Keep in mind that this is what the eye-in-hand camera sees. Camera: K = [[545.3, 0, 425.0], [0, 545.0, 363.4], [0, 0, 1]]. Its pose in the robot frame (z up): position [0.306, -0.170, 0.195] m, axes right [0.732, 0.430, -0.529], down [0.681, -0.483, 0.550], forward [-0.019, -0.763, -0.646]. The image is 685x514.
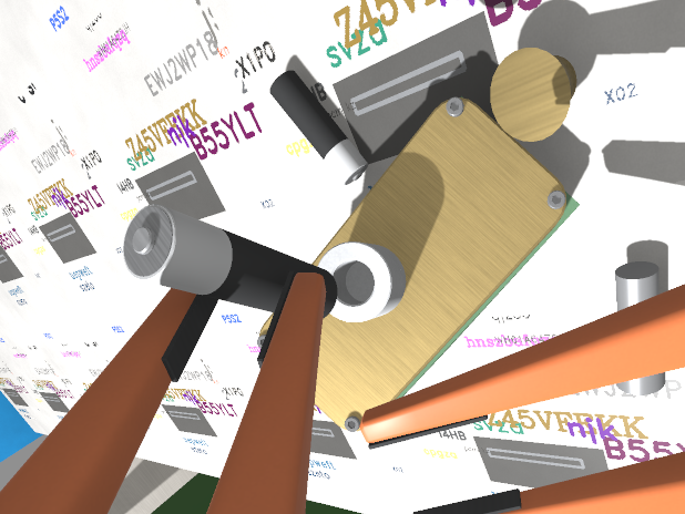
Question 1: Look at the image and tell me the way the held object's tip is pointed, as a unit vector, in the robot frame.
[0.36, -0.54, -0.76]
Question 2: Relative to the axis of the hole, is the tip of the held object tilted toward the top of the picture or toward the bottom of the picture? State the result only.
down
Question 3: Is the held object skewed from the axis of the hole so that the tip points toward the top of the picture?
no
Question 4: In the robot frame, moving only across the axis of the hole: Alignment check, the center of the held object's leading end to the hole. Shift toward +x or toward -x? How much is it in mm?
3.4 mm -x
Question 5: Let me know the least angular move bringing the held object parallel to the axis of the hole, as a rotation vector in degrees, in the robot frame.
[0, 17, -12]
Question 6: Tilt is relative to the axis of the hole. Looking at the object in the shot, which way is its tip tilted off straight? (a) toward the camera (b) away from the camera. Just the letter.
a
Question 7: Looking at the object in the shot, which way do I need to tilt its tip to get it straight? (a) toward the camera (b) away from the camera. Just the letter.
b
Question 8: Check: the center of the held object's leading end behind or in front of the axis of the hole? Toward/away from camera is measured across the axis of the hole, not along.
in front
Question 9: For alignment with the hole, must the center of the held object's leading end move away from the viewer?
yes
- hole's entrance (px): [352, 282]
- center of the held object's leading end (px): [316, 295]
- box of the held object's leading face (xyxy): [294, 268, 338, 321]
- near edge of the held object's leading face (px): [338, 291]
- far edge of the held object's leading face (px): [294, 299]
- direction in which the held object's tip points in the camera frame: [0.44, 0.08, 0.90]
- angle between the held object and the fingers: 53.0°
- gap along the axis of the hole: 38.6 mm
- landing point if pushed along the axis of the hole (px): [359, 289]
